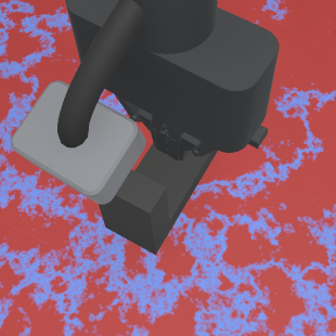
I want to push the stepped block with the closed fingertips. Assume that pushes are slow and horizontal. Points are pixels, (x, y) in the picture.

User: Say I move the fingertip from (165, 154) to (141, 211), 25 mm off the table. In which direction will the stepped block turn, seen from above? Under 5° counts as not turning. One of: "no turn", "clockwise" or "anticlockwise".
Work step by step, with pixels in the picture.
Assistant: In the picture, it goes mostly down.
The center of mass is at (152, 189).
The push's line passes through the center of mass.
Pushing down, through the center of mass, slides it with almost no turn.
Answer: no turn
